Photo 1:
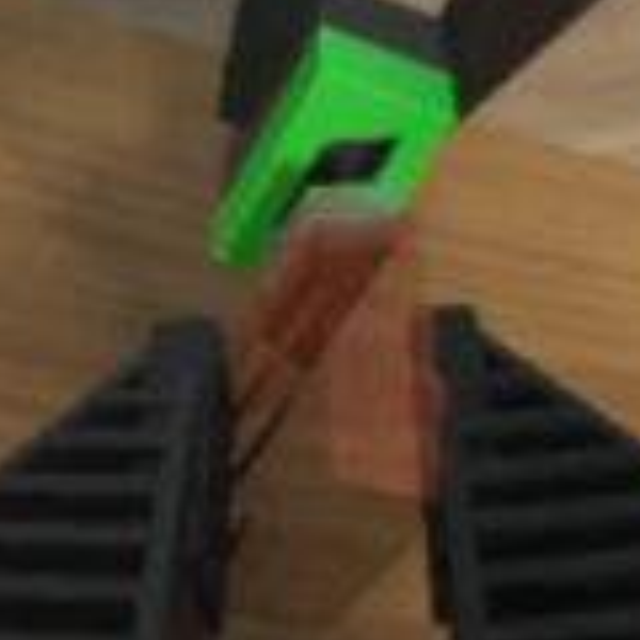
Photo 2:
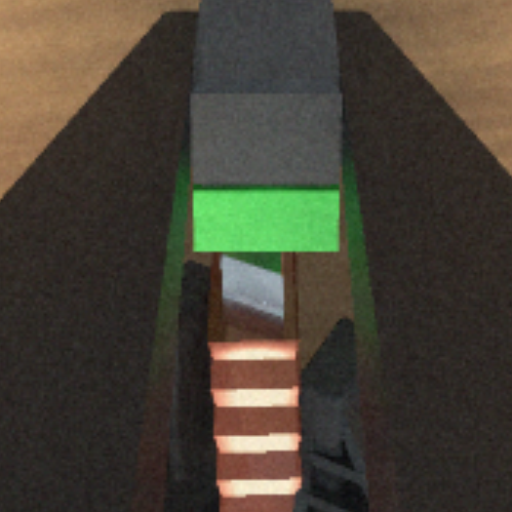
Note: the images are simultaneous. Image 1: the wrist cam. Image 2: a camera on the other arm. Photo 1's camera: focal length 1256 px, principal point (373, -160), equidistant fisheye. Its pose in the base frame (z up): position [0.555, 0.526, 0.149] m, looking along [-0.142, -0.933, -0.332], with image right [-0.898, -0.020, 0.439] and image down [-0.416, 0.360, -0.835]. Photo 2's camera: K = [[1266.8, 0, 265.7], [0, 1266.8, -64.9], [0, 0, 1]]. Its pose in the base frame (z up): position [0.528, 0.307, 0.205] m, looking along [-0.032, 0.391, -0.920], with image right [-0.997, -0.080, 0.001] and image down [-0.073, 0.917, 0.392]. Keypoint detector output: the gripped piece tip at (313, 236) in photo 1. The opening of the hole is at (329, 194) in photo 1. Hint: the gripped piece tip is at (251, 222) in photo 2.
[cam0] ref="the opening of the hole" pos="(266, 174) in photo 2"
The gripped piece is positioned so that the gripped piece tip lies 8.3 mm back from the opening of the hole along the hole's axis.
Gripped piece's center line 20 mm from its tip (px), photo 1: (319, 364)
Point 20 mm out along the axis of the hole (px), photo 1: (332, 310)
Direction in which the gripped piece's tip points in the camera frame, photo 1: [-0.07, -0.43, 0.90]
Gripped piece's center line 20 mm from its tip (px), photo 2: (256, 335)
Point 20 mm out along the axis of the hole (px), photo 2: (266, 292)
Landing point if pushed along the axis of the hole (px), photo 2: (251, 172)
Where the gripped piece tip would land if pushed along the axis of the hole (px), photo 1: (313, 191)
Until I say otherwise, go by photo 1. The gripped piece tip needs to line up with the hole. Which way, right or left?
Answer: Right
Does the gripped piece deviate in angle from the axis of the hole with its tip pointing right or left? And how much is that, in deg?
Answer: Left, 1.5°
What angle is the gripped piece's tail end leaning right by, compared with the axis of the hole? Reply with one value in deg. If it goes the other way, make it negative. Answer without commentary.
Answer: 1.5
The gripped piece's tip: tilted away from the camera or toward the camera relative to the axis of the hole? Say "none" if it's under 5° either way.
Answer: none
